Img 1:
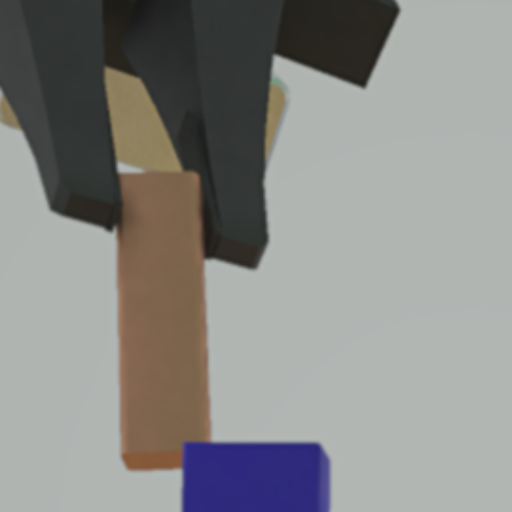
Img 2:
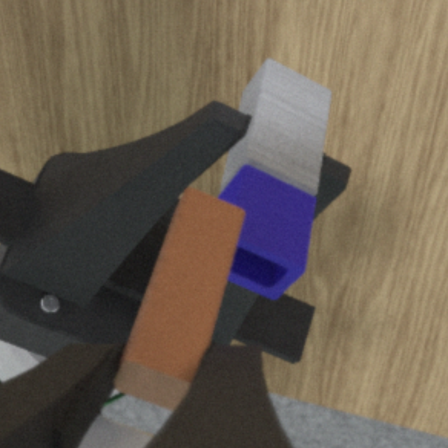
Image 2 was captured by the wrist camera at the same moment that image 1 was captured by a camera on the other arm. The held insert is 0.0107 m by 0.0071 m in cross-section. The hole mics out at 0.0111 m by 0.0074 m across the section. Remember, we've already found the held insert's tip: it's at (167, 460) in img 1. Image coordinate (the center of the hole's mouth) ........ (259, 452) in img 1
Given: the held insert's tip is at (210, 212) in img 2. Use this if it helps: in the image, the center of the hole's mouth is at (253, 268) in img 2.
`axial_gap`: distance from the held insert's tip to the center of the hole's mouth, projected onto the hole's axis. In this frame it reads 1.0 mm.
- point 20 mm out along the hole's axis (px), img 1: (263, 286)
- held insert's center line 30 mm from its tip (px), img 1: (161, 244)
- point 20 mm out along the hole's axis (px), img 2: (235, 362)
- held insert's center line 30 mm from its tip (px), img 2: (168, 342)
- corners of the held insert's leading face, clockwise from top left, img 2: (187, 185), (247, 210), (232, 239), (173, 214)
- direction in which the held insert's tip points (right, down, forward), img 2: [0.11, -0.66, 0.75]
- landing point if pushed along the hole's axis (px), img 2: (211, 208)
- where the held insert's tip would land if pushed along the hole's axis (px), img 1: (167, 468)
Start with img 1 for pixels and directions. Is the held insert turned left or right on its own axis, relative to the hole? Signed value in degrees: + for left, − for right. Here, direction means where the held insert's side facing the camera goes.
-7
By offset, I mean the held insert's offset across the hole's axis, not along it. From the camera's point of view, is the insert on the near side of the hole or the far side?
The far side.
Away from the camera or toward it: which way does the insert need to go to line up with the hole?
toward
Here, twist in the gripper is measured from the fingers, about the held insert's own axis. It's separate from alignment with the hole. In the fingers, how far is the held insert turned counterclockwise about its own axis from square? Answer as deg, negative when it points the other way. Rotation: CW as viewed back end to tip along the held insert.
-25
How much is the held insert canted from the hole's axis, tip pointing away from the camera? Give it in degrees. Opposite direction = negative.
-8
